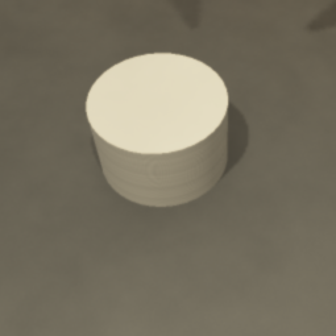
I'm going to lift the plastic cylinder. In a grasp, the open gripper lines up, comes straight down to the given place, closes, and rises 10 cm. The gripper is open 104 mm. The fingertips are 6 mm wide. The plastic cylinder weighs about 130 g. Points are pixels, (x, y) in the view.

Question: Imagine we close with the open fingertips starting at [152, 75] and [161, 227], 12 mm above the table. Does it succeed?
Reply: Yes.
